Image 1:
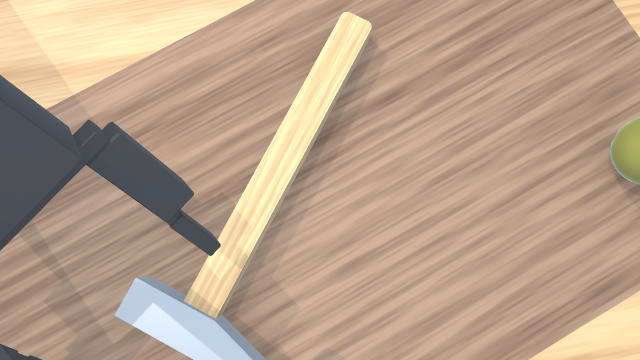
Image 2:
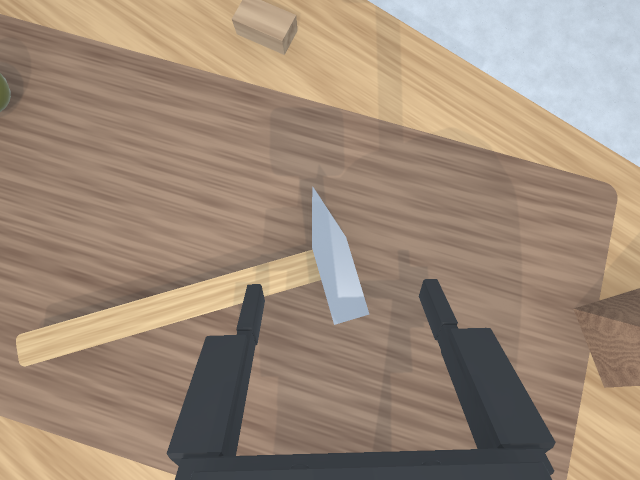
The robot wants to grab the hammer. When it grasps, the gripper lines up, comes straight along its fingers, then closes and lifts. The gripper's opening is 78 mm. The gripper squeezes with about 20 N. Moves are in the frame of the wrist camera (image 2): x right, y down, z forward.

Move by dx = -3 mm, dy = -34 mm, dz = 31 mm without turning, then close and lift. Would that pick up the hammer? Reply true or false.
true

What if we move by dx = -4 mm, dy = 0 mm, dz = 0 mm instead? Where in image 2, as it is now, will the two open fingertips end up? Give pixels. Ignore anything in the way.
[254, 293] and [411, 288]

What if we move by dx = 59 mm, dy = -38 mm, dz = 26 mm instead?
[371, 219] and [504, 215]

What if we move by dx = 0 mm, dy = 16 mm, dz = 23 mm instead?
[271, 312] and [406, 308]
